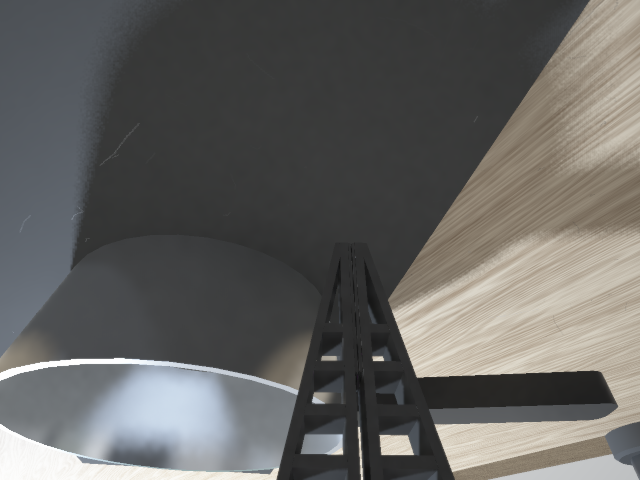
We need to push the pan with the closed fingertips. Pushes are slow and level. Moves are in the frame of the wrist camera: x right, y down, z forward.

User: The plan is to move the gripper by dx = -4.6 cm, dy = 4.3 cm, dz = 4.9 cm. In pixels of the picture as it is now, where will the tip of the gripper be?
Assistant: (237, 349)

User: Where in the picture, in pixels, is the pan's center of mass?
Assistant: (207, 354)

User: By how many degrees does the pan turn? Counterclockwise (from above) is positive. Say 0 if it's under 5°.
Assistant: 0

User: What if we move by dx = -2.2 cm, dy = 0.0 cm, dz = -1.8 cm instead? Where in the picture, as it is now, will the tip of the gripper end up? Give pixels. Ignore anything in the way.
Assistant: (273, 259)

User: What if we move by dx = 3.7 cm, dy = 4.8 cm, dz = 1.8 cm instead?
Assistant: (448, 385)

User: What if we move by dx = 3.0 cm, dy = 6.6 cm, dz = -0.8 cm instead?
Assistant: (451, 479)
